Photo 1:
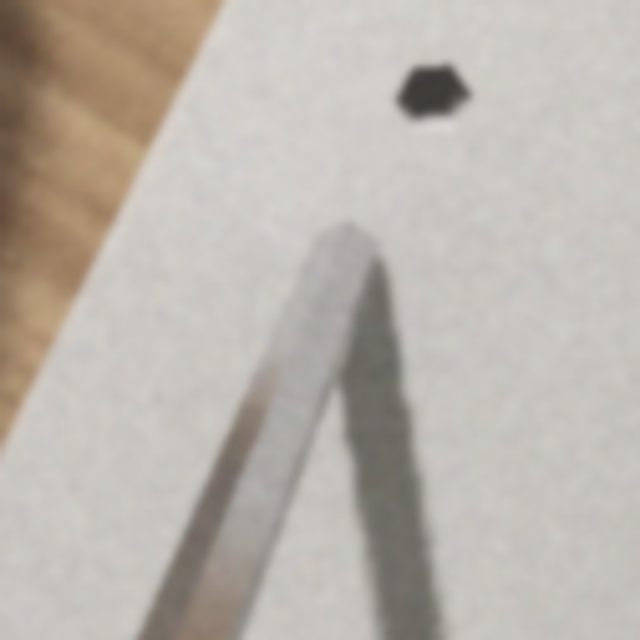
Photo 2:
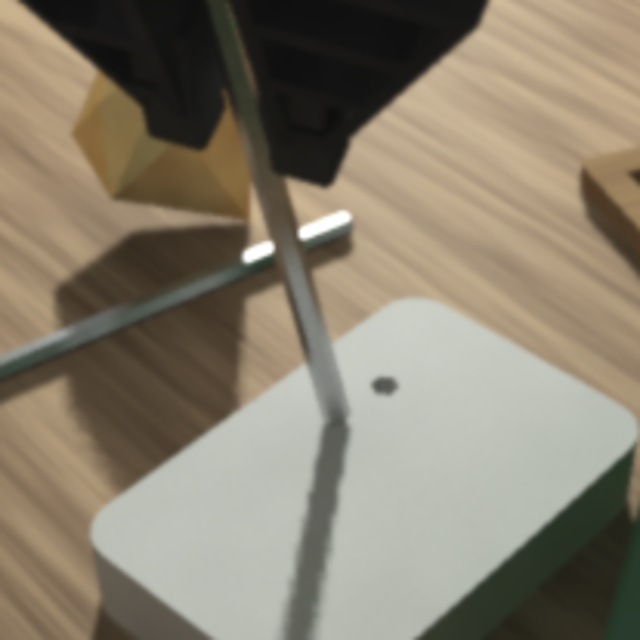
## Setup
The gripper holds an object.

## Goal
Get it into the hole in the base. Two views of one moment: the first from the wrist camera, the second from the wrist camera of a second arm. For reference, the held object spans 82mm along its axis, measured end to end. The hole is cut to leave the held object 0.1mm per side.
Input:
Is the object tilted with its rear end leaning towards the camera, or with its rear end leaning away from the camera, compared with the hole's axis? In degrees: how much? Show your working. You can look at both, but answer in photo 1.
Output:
Tip at [347, 249]
30 mm back along its center line: [237, 521]
If it were straight, that would be at [352, 479]
The difference has a component of 40.2 px away from the camera
At about 19.77 px/mm, that's 40.2 / 19.77 = 2.0 mm
Its rear end leans asin(2.0 / 30) = 4° that way, so its tip points towards the camera
=> away, 4 degrees

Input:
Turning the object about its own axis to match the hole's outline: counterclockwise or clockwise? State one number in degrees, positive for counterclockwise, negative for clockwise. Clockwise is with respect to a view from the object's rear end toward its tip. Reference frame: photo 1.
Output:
-24

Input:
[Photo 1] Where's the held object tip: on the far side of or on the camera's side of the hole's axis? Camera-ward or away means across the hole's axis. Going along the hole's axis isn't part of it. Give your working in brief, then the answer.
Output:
Photo 1: tip at [347, 249], hole at [433, 97]
Photo 2: tip at [337, 417], hole at [384, 385]
Let g be the gap along the axis, d the offset away from photo 1's camera, and s the offset to the right in photo 1
s ≈ -5.7 mm
In photo 1 it looks 7.9 mm out along the axis: 0.28 g + 0.96 d + 0.09 s = 7.9
In photo 2 it looks -4.8 mm out along the axis: 0.74 g - 0.66 d - 0.1 s = -4.8
Solving: g = 0.4 mm, d = 8.6 mm
=> far side

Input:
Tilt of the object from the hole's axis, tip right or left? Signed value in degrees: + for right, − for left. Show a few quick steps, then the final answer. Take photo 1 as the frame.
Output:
Tip at [347, 249]
30 mm back along its center line: [237, 521]
If it were straight, that would be at [352, 479]
The difference has a component of 119.9 px left
At about 22.2 px/mm, that's 119.9 / 22.2 = 5.4 mm
Its rear end leans asin(5.4 / 30) = 10° that way, so its tip points right
=> 10
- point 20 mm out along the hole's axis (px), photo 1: [453, 210]
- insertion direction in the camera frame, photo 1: [0.11, -0.34, 0.93]
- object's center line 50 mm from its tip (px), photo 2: [259, 147]
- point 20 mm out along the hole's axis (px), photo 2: [386, 282]
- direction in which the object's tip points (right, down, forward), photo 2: [0.23, 0.68, 0.70]
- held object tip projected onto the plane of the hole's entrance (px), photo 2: [337, 420]
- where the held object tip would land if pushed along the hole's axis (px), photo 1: [347, 247]

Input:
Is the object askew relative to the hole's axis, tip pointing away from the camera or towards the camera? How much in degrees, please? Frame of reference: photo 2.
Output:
away, 2 degrees

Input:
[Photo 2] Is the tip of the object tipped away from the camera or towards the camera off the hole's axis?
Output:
away

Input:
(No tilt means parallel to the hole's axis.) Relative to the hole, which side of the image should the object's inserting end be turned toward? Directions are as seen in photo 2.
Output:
Left
